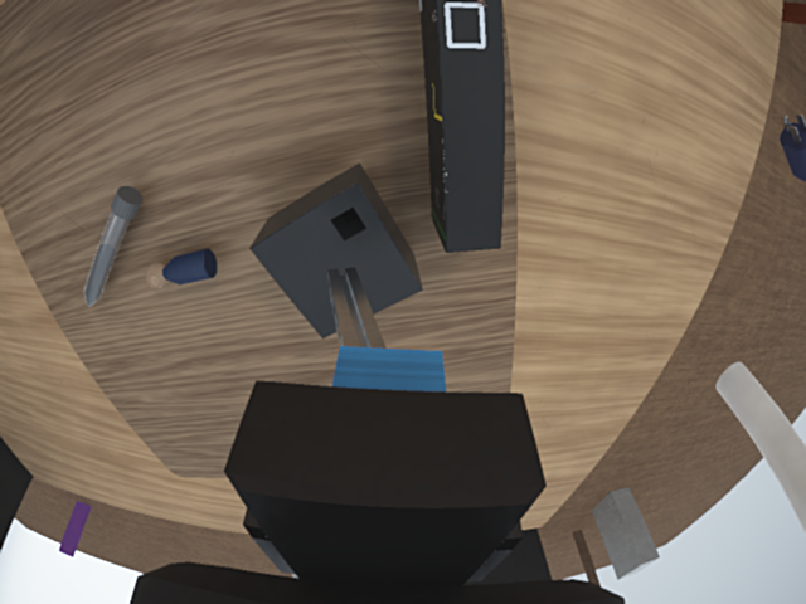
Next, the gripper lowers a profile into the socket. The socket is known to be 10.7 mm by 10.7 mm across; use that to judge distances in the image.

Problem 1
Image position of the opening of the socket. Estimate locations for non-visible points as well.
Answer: (348, 224)

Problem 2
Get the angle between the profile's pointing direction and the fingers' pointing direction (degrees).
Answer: 16.4 degrees

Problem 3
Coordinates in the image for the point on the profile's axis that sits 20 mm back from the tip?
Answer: (349, 307)

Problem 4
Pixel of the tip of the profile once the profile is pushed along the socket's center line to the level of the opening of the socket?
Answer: (345, 254)

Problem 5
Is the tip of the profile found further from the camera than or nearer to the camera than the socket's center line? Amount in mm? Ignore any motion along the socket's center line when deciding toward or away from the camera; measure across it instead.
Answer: Further, 13 mm

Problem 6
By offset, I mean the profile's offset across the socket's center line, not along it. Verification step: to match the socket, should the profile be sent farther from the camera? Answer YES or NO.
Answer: NO

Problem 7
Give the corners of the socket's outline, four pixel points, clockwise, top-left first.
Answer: (330, 220), (353, 207), (366, 228), (344, 241)

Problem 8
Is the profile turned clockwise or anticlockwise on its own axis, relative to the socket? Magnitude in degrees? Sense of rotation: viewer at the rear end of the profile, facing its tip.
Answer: Clockwise, 30.8 degrees

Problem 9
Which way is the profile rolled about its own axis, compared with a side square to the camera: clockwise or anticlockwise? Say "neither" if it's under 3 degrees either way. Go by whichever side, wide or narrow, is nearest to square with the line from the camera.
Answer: Clockwise

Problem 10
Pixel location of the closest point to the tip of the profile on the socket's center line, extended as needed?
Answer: (345, 247)

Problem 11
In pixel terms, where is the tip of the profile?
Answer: (342, 280)

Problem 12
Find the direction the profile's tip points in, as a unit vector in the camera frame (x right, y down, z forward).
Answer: [-0.25, -0.47, 0.85]

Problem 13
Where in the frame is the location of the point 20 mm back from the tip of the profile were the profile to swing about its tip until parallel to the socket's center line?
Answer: (338, 312)

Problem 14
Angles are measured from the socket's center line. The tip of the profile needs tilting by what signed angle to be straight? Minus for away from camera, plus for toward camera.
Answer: +5.6°

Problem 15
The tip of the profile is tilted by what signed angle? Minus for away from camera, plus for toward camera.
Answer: -5.6°

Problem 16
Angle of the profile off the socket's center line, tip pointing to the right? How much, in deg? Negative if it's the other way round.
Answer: -9.4

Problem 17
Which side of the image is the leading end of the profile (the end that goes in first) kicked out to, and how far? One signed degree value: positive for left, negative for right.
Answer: 9.4°

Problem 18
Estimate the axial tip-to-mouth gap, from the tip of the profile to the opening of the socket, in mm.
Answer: 22 mm
